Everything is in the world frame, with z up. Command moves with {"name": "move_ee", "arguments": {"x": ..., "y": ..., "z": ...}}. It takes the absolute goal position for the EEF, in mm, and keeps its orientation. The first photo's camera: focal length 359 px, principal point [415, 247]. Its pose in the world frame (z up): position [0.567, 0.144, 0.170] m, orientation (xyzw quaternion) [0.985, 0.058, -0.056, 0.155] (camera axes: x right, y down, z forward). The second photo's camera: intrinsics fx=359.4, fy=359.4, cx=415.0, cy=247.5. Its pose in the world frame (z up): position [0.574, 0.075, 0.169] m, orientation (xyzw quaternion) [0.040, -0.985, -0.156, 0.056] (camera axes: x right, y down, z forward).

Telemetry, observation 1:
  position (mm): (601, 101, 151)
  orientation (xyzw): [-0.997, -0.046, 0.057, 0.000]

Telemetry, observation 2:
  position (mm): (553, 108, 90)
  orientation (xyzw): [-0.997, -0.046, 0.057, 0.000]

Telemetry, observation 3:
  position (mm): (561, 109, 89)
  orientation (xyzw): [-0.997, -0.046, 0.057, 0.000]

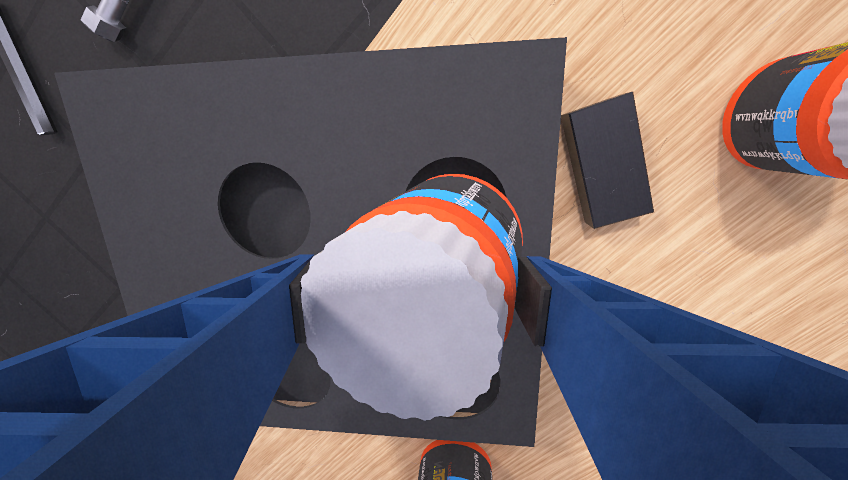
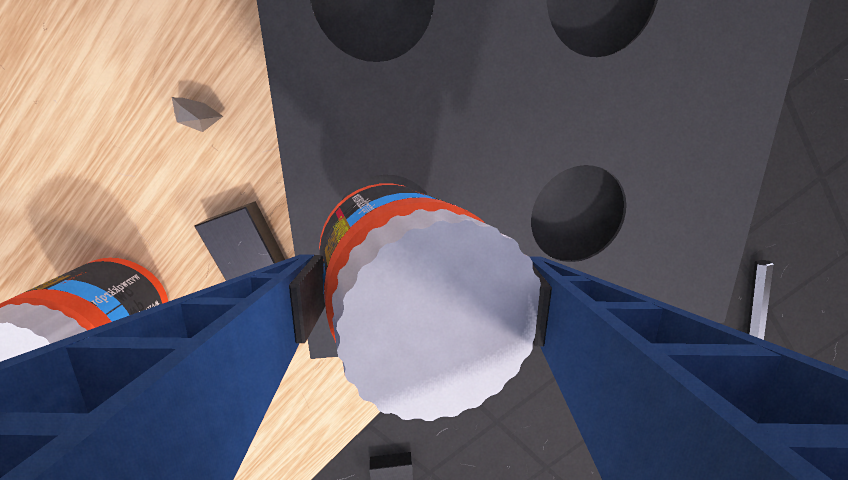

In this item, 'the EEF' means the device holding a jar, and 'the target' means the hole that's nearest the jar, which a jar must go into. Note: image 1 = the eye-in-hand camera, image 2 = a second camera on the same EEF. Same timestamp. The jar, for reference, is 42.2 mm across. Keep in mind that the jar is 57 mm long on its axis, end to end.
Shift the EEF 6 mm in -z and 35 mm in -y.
{"name": "move_ee", "arguments": {"x": 561, "y": 74, "z": 83}}

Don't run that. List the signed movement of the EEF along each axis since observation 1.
(-40, 8, -62)
